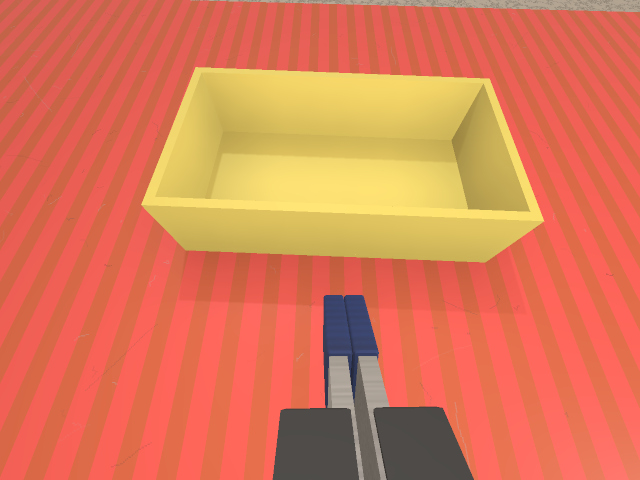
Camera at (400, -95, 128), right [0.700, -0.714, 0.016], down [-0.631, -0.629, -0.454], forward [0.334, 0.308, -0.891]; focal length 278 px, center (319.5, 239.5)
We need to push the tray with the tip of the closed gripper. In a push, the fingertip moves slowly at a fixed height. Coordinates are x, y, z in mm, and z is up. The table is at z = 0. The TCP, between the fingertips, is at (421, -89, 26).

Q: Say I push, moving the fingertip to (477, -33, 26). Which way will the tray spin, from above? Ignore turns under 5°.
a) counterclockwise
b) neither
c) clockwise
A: b

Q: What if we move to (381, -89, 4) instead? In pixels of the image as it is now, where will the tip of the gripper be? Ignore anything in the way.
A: (267, 407)

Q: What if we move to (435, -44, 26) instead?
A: (288, 221)

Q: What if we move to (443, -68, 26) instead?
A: (341, 245)

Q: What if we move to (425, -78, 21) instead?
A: (329, 295)

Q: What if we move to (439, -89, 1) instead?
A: (365, 301)

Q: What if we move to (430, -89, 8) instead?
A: (353, 313)
